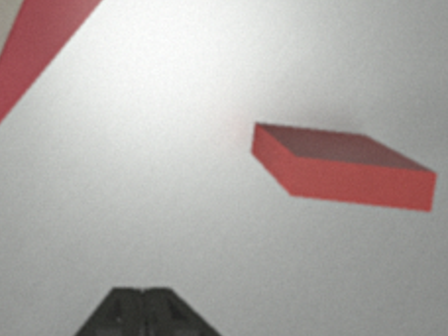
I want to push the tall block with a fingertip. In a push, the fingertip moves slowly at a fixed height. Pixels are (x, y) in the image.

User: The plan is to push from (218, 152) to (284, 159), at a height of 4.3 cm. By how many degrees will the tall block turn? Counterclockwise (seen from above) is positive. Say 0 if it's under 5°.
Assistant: 0
